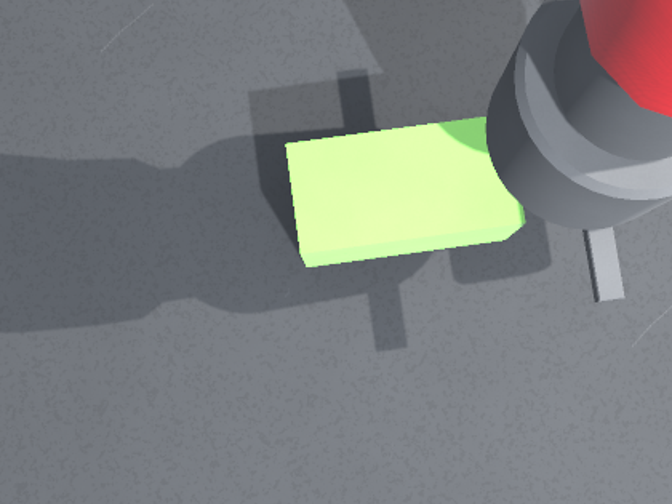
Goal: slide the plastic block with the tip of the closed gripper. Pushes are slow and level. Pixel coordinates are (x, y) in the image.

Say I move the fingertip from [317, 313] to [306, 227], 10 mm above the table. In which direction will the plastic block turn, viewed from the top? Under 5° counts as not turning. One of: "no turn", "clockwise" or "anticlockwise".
clockwise
